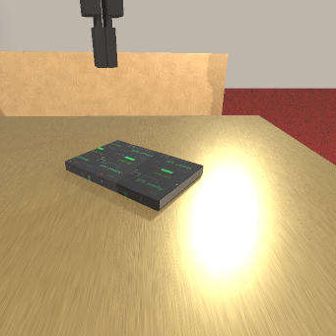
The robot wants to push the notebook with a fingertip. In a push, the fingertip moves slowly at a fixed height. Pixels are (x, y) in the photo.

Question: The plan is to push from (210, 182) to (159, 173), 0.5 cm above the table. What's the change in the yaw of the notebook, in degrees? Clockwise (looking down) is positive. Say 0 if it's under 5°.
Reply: 0
